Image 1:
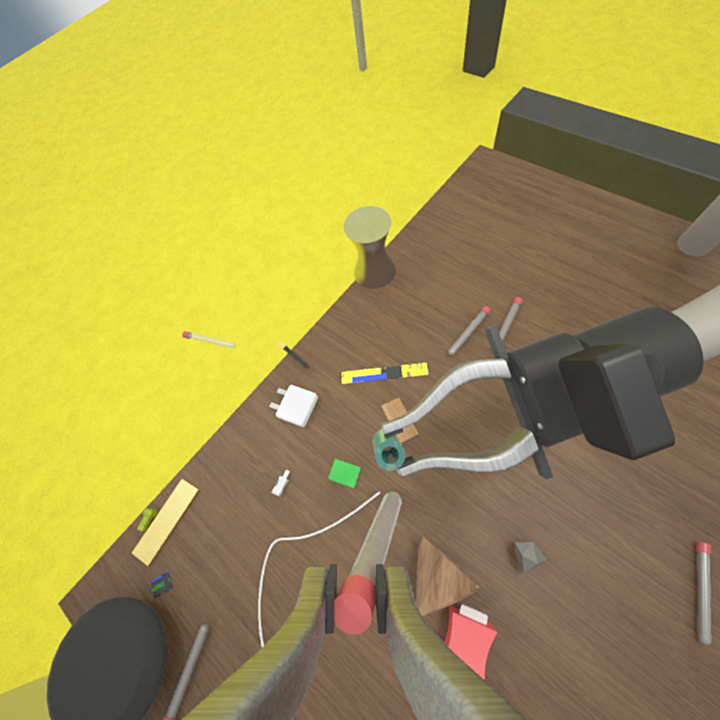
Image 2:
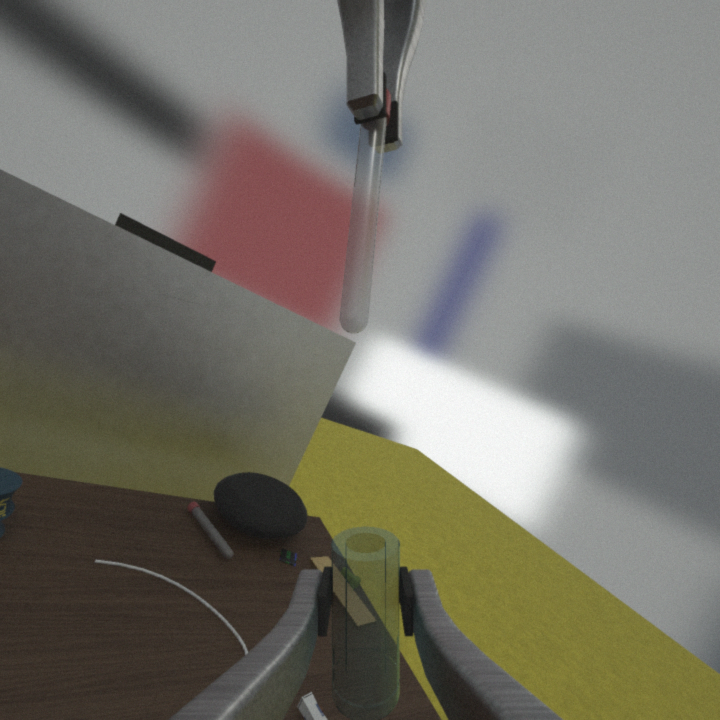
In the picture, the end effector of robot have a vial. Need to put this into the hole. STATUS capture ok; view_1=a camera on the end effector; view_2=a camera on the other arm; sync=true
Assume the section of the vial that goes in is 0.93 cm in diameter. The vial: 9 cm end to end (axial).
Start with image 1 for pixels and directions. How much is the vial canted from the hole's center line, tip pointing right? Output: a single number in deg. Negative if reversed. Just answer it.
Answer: 12

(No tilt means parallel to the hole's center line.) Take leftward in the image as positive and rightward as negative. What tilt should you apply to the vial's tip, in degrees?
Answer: 12°
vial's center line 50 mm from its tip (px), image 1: [376, 544]
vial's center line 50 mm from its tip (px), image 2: [366, 195]
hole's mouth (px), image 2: [365, 542]

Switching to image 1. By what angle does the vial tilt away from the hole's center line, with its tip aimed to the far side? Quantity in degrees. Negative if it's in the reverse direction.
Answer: 4
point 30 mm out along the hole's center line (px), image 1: [394, 467]
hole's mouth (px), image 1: [390, 455]
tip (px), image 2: [352, 332]
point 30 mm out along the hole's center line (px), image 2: [365, 446]
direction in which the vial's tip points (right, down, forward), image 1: [0.20, 0.01, 0.98]

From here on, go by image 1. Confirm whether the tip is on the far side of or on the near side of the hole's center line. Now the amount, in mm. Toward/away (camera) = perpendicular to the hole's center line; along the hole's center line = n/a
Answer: far side, 5 mm

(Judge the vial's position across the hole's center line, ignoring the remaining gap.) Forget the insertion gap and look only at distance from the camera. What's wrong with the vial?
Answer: Too far from the camera.
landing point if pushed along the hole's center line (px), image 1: [384, 464]
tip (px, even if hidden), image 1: [393, 498]

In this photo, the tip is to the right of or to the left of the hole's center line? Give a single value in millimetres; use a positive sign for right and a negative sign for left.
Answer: -6

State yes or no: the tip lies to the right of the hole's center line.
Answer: no
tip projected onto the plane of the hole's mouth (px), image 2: [352, 532]

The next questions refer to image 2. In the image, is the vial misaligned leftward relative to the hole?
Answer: Yes
